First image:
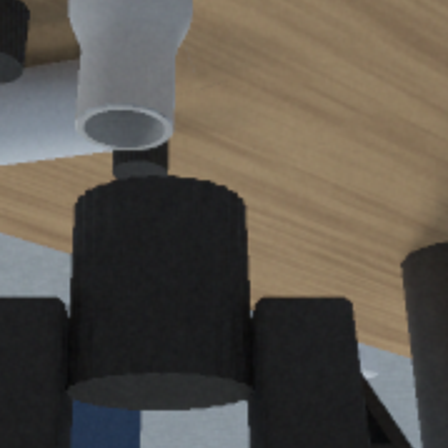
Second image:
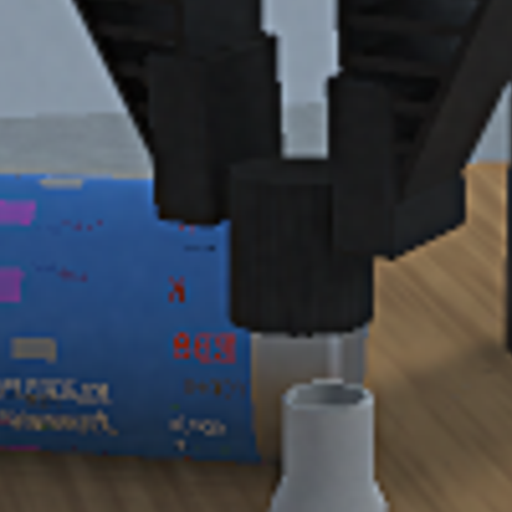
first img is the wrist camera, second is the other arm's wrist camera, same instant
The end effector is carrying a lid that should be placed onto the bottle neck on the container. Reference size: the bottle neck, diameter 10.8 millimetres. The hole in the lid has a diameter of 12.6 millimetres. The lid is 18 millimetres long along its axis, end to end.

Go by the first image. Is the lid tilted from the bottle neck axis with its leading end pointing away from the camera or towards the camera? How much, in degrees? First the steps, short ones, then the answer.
Leading end at (160,208)
10 mm back along its center line: (160,306)
If it were straight, that would be at (157,305)
The difference has a component of 1.4 px away from the camera
At about 3.28 px/mm, that's 1.4 / 3.28 = 0.4 mm
Its tail end leans asin(0.4 / 10) = 2° that way, so its leading end points towards the camera
Final answer: Towards, 2 degrees
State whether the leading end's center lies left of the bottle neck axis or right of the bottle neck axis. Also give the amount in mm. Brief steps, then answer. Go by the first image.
Leading end at (160,208), bottle neck at (124,129)
Gap along the axis ≈ 9.1 mm
Pushed straight on, it lands at (162,129)
Its miss has a component of 37.9 px right
Scale that way ≈ 9.23 px/mm
Offset = 37.9 / 9.23 = 4.1 mm
Final answer: Right, 4.1 mm
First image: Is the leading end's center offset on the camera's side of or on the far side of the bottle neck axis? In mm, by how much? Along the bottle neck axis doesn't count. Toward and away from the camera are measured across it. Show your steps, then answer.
The first image: leading end at (160,208), bottle neck at (124,129)
The second image: leading end at (299,317), bottle neck at (328,395)
Let g be the gap along the axis, d the offset away from the first image's camera, and s the offset to the right in the first image
s ≈ 4.1 mm
In the first image it looks 7.9 mm out along the axis: 0.89 g + 0.46 d - 0.01 s = 7.9
In the second image it looks -3.5 mm across the axis (right is positive): 0.6 d - 0.8 s = -3.5
Solving: g = 9.1 mm, d = -0.4 mm
Final answer: Camera's side, 0.4 mm
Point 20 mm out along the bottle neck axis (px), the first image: (114,313)
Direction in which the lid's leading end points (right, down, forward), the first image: [0.00, -0.85, 0.53]
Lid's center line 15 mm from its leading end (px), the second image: (301,195)
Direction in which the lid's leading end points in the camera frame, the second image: [-0.05, 0.98, 0.21]
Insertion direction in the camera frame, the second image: [-0.06, 0.96, 0.26]
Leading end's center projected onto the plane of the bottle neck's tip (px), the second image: (299,389)
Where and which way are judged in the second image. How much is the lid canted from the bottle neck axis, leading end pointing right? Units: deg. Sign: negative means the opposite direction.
0
